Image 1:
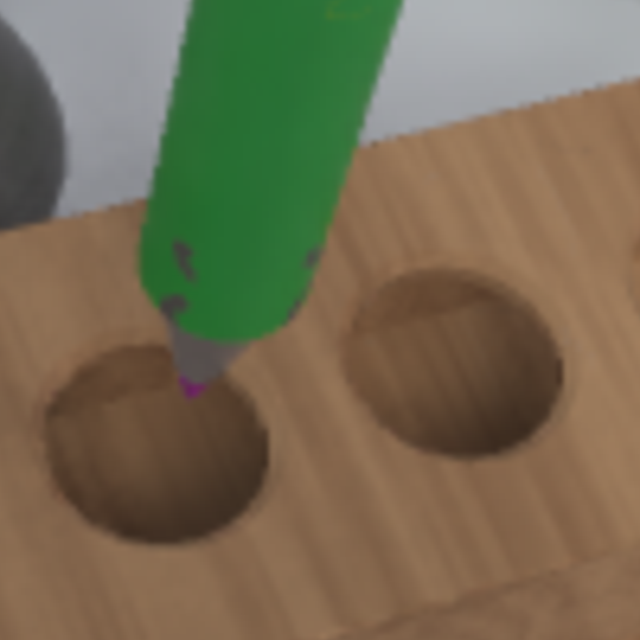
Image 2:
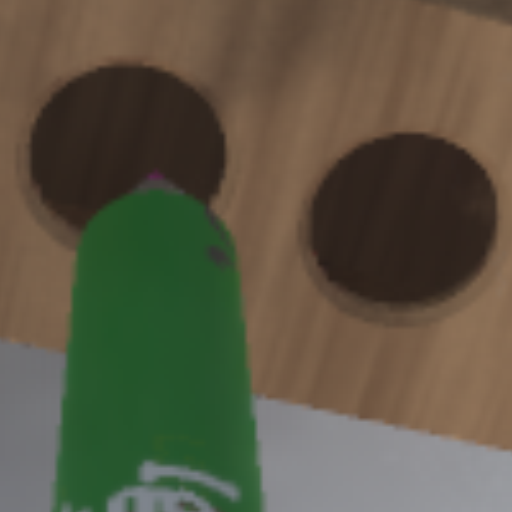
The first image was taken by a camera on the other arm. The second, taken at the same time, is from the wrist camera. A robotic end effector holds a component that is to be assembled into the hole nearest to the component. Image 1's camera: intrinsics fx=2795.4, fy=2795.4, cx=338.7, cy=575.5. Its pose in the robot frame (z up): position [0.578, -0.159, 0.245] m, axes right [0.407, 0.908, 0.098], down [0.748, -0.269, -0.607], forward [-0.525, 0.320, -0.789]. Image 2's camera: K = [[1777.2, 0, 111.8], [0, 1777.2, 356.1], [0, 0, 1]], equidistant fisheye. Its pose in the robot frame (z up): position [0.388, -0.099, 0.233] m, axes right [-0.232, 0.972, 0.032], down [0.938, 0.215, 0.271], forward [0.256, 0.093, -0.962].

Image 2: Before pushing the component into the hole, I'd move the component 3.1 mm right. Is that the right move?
No. That move goes the wrong way. Shift the component 3.1 mm left. Then slide it straight in.
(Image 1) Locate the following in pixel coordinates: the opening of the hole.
x=158, y=435
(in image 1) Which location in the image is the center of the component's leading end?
x=190, y=391
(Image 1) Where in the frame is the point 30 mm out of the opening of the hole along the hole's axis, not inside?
x=200, y=270
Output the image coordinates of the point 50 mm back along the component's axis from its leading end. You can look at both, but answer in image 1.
x=273, y=84
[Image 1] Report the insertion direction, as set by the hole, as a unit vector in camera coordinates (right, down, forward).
[-0.18, 0.44, 0.88]
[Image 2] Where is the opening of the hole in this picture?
x=127, y=162
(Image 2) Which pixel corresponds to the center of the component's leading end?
x=155, y=179
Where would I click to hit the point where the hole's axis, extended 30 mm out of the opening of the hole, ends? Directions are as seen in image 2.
x=124, y=275
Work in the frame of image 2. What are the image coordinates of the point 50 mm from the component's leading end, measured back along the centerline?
x=157, y=402
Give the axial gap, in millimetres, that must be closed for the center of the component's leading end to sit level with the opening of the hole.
5.5 mm
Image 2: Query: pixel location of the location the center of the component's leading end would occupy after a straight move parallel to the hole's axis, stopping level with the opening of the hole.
x=155, y=160
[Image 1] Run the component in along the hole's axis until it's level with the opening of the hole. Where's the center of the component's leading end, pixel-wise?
x=183, y=419
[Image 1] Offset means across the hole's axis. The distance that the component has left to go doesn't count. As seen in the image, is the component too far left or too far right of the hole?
Too far right
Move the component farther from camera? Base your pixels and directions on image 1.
No
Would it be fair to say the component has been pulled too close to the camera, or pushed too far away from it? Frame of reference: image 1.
pushed
